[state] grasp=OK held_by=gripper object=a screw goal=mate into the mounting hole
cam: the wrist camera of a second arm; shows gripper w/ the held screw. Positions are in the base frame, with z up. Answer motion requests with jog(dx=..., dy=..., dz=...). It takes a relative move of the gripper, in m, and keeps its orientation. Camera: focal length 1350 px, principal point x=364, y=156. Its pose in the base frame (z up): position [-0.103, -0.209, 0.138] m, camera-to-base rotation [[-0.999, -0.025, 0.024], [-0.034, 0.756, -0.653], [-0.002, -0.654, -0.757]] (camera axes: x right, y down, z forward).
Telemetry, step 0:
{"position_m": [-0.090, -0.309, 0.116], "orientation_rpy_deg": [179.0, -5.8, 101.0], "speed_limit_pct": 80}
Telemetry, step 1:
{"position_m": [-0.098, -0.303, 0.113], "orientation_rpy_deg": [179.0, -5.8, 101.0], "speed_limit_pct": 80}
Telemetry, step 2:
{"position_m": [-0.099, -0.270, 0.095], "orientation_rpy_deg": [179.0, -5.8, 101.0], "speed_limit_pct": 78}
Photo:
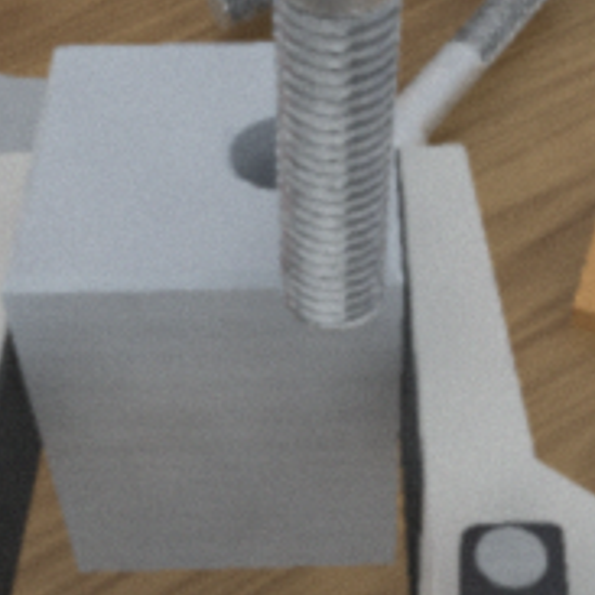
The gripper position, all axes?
[-0.099, -0.270, 0.095]
